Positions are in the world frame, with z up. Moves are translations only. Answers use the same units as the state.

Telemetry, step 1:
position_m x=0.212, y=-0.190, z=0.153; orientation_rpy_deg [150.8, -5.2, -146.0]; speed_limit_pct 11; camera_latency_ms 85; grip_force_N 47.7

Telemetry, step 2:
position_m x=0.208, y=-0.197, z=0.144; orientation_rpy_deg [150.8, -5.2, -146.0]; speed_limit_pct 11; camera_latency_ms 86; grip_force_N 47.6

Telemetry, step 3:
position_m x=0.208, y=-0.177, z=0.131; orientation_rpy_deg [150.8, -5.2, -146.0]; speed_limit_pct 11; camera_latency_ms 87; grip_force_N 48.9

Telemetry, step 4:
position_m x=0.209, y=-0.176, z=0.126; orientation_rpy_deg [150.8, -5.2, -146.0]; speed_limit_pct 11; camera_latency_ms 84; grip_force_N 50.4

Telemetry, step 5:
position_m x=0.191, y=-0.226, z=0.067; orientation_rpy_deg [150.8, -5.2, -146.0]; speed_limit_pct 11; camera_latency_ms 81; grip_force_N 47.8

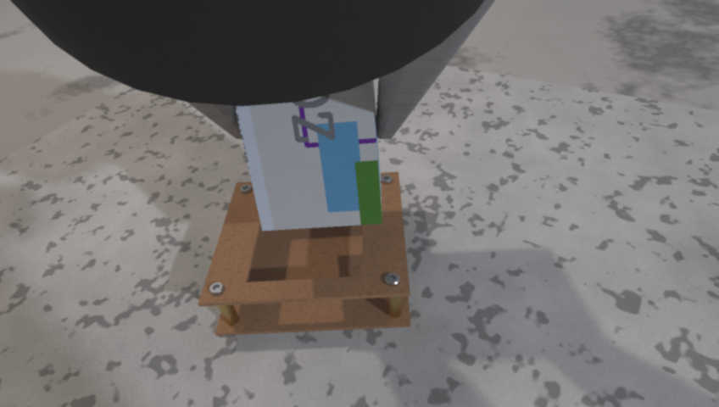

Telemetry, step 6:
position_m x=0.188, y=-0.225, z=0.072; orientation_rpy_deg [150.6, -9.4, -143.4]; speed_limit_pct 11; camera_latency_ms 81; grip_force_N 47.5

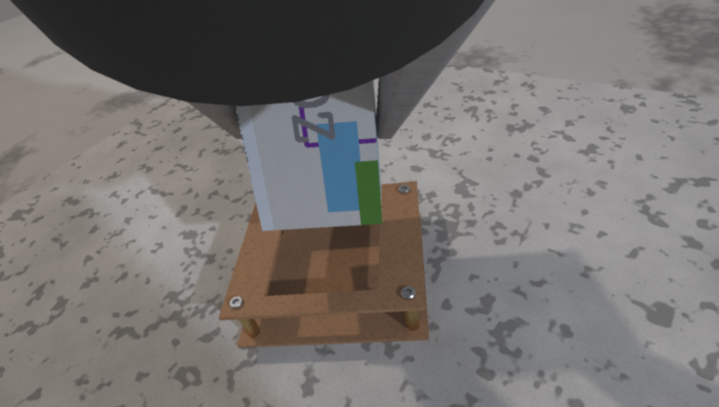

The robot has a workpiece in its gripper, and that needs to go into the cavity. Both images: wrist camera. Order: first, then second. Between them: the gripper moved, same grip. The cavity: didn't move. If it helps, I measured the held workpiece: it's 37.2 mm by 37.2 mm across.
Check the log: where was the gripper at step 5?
x=0.191, y=-0.226, z=0.067
